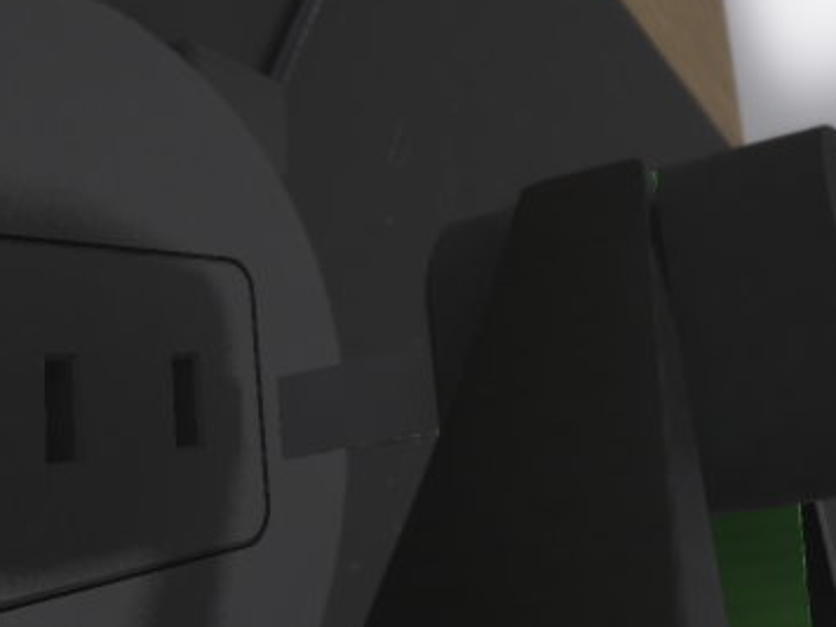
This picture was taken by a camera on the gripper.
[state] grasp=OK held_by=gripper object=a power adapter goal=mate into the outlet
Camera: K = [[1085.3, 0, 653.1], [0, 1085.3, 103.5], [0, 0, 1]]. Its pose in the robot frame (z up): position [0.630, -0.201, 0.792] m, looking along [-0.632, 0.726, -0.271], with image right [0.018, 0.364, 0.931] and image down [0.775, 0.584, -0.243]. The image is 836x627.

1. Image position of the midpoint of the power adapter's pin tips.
(334, 413)
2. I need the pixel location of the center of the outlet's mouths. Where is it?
(130, 405)
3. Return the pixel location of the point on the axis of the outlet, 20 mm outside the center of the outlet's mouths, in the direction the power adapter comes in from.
(347, 359)
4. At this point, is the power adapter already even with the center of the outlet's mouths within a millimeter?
No
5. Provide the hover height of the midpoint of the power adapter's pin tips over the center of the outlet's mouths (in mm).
11 mm
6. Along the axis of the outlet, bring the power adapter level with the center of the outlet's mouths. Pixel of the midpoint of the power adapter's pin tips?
(222, 435)
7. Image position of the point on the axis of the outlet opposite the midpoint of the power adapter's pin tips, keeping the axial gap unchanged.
(250, 379)
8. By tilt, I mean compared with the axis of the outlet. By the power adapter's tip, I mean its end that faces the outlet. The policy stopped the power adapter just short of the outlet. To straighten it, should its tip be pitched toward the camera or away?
Its tip should be pitched toward the camera.
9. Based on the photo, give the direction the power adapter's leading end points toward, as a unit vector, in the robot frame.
[-0.02, 0.04, -1.00]
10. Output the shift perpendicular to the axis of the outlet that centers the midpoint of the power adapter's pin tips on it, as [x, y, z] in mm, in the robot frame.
[1.5, -10.6, 0.0]
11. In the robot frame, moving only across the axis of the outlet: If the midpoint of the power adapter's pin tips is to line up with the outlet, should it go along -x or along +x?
+x
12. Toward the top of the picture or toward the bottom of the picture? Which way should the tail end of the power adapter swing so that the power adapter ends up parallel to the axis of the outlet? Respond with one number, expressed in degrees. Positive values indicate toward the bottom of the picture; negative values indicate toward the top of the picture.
0
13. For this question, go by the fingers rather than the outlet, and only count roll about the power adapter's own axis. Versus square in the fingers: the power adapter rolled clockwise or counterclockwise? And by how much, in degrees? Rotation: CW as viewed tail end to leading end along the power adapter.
Counterclockwise, 27°
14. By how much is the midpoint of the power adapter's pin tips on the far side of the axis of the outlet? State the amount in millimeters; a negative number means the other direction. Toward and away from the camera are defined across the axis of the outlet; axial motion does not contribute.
10
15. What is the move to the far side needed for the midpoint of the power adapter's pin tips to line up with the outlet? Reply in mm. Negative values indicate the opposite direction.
-10
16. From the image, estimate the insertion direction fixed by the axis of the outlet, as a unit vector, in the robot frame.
[0.00, 0.00, -1.00]
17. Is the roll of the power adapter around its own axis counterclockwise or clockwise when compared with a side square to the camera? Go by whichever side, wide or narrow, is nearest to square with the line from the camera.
Clockwise
